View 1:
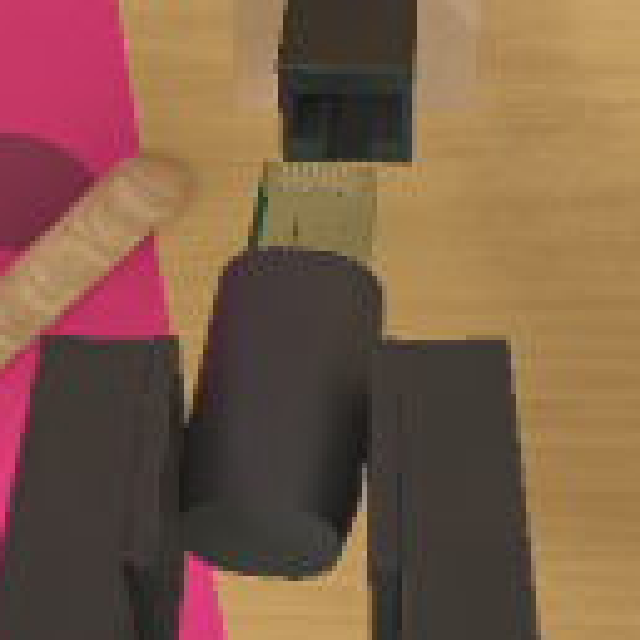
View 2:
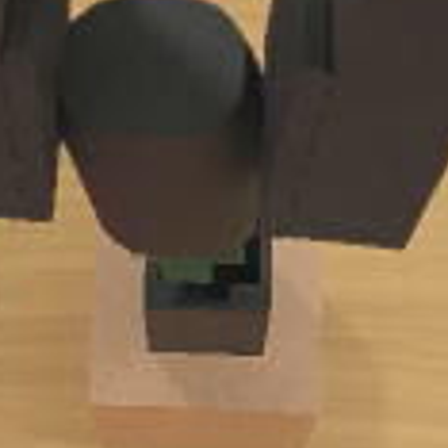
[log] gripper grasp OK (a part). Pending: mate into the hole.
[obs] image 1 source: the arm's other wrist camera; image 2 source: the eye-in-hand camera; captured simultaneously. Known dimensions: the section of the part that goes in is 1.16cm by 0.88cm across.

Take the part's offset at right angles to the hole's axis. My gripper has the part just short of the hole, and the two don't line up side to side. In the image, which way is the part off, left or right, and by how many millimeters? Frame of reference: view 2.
Left, 2.0 mm
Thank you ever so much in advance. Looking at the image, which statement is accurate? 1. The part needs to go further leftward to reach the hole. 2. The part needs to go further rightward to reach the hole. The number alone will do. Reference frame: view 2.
2
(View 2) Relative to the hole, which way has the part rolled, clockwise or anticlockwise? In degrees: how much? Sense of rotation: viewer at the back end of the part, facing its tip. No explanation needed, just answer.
1° clockwise
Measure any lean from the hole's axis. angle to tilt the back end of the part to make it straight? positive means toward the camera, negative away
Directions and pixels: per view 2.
-4°
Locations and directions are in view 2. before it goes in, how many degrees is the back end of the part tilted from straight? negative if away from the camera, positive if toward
+4°
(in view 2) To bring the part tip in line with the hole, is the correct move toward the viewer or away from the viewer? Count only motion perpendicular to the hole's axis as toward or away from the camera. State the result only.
Away
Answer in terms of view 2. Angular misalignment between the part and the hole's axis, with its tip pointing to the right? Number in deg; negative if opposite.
+3
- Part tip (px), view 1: (321, 185)
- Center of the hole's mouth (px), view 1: (345, 117)
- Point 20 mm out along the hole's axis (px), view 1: (334, 246)
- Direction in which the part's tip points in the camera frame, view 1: [0.11, -0.61, 0.78]
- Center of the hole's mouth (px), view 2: (208, 254)
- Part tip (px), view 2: (190, 234)
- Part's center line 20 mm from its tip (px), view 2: (175, 170)
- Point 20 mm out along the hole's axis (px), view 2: (210, 185)
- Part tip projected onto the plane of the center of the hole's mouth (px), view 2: (190, 264)
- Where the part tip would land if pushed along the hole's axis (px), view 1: (327, 126)
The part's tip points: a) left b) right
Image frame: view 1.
b
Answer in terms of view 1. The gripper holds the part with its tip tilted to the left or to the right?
The tip is tilted to the right.
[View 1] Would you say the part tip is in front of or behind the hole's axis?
Behind
